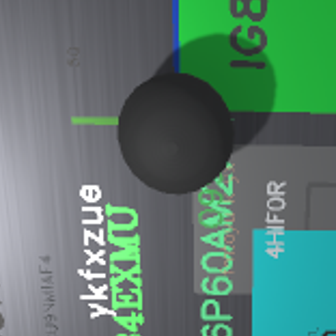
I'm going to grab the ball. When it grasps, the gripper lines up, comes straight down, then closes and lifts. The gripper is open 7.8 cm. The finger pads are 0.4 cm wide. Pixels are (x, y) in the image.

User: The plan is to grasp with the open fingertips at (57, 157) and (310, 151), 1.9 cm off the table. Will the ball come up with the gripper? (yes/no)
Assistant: yes
